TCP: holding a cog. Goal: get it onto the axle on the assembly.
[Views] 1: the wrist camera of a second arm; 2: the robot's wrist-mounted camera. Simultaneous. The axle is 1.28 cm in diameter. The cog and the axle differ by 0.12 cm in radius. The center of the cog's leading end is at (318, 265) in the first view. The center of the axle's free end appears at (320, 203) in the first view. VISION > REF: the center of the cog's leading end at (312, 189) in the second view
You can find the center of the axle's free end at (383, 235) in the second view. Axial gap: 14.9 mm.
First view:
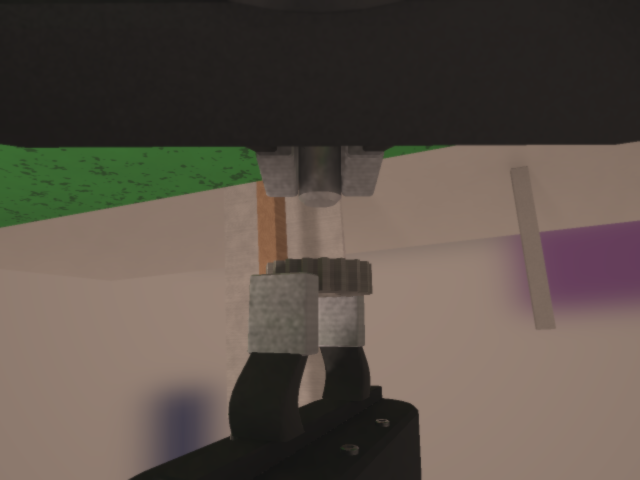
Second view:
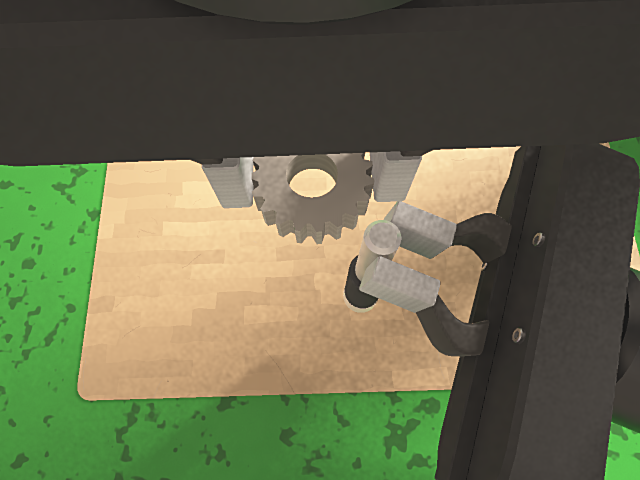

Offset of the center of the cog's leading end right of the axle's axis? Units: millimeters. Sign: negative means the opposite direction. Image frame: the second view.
-24.9
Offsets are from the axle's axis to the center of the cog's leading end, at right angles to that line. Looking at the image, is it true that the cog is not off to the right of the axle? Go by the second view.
Yes
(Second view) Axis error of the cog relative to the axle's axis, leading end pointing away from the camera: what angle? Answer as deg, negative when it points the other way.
0
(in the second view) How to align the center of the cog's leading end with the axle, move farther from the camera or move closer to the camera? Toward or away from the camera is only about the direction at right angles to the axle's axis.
Closer
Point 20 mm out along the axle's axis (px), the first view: (320, 270)
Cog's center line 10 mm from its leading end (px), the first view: (318, 294)
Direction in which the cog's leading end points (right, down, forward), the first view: [-0.01, -0.98, 0.20]
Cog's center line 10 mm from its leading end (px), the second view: (311, 174)
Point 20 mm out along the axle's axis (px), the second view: (392, 210)
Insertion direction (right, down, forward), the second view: [0.01, 0.36, 0.93]
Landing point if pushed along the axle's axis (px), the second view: (313, 209)
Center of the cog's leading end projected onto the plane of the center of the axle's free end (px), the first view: (318, 223)
